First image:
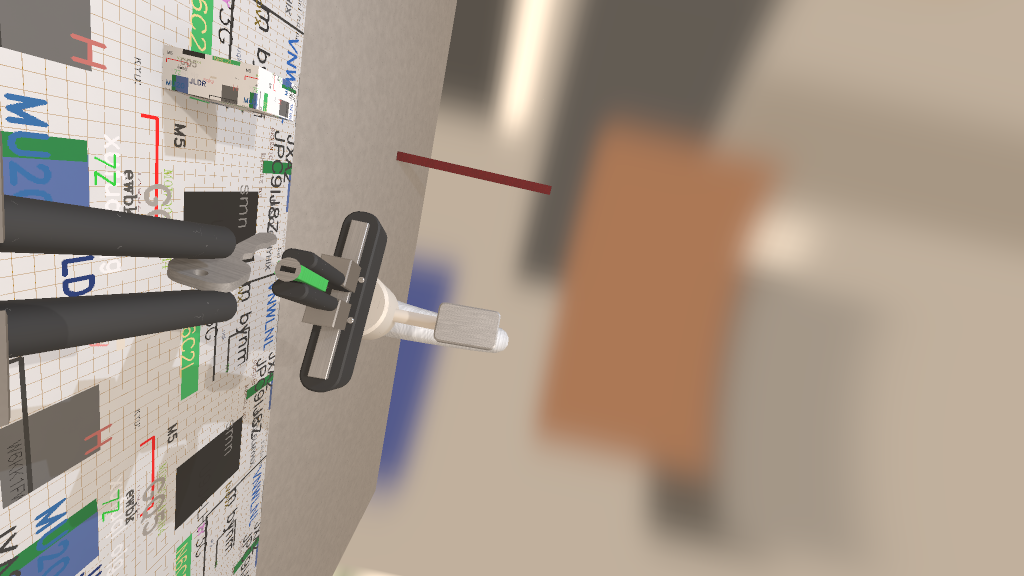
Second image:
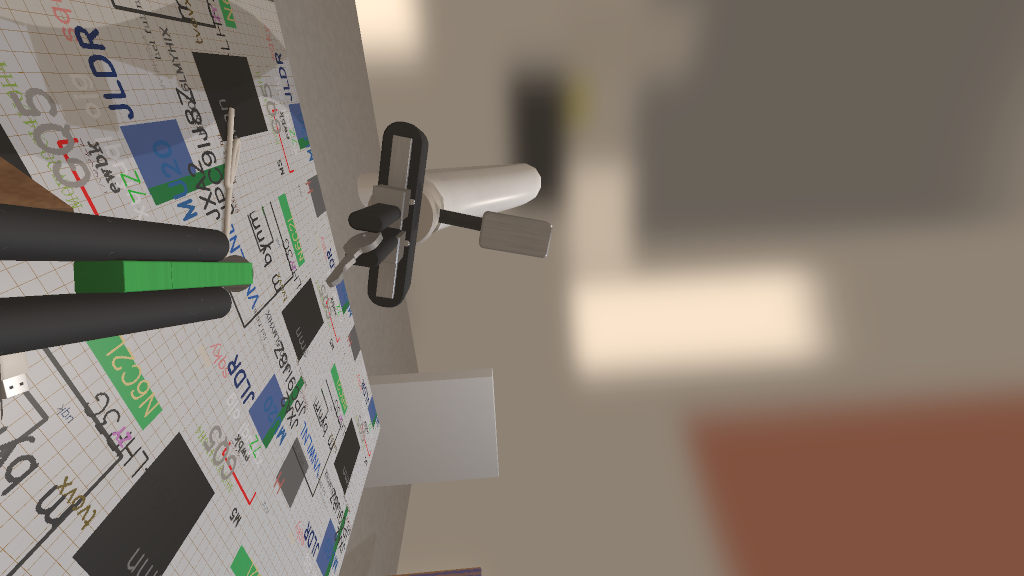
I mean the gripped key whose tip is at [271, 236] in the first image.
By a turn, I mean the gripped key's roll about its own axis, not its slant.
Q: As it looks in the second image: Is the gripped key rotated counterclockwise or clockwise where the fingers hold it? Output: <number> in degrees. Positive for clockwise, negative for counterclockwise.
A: -22
